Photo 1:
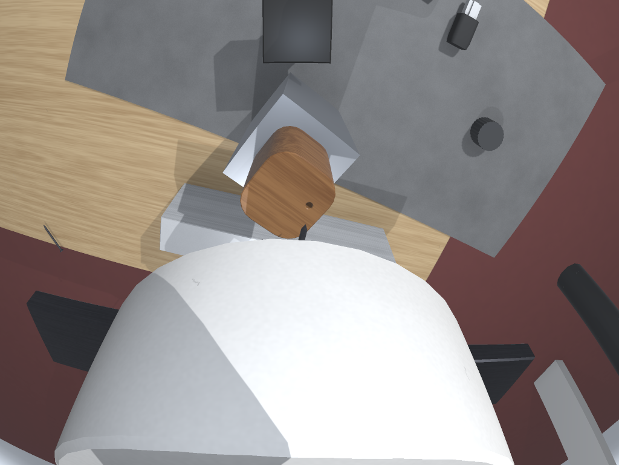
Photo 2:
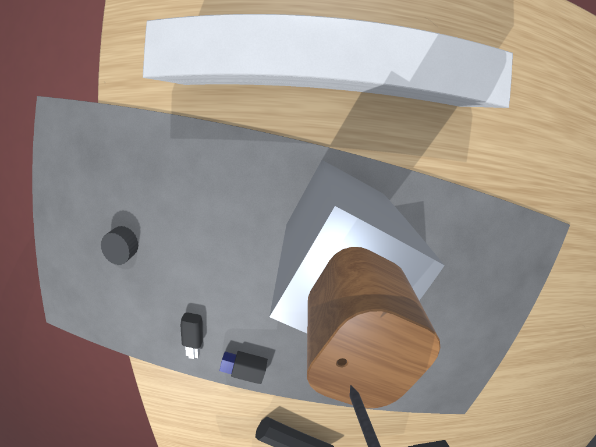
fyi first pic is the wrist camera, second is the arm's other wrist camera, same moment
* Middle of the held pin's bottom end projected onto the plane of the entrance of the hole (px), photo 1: (305, 210)
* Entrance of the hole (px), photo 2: (342, 362)
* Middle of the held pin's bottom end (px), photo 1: (305, 224)
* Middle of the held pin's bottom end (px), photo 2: (350, 385)
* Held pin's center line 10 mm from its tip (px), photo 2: (360, 412)
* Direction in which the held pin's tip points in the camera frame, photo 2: [-0.11, -0.22, 0.97]
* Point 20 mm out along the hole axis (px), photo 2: (348, 416)
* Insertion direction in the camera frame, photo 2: [0.03, -0.32, 0.95]

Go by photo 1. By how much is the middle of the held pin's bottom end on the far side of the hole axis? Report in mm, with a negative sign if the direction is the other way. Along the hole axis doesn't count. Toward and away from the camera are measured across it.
2.3
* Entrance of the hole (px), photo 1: (309, 205)
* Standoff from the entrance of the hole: 11.8 mm
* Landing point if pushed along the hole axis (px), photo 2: (346, 356)
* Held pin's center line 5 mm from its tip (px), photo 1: (303, 231)

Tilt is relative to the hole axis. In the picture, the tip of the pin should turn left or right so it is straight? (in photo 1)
left

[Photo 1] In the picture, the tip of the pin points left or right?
right

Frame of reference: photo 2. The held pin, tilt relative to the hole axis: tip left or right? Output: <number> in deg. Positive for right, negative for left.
-9

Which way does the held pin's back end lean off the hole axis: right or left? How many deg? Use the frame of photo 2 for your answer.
9° right
